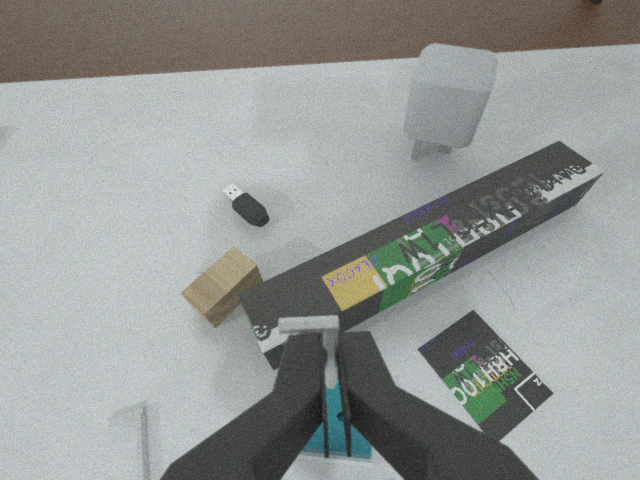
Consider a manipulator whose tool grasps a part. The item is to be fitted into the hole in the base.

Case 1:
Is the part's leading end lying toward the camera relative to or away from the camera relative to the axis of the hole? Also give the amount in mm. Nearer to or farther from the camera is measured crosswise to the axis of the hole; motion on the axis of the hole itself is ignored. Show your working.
Tip at [330, 383], hole at [341, 416]
Gap along the axis ≈ 37.0 mm
Pushed straight in, it lands at [331, 422]
Its miss has a component of 6.3 px toward the camera
Scale that way ≈ 2.76 px/mm
Offset = 6.3 / 2.76 = 2.3 mm
Answer: Toward, 2.3 mm
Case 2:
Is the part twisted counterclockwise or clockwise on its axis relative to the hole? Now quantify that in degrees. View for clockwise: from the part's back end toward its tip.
Counterclockwise, 8 deg
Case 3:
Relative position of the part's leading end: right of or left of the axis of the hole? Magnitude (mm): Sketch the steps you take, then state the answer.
Tip at [330, 383], hole at [341, 416]
Gap along the axis ≈ 37.0 mm
Pushed straight in, it lands at [331, 422]
Its miss has a component of 10.5 px left
Scale that way ≈ 2.58 px/mm
Offset = 10.5 / 2.58 = 4.1 mm
Answer: Left, 4.1 mm
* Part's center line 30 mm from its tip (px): [330, 334]
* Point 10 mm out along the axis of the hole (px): [342, 407]
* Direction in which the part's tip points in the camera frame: [0.03, 0.70, 0.71]
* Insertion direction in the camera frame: [0.03, 0.70, 0.71]
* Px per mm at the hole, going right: 2.6
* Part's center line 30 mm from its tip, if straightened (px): [330, 334]
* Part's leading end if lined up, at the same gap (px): [344, 376]
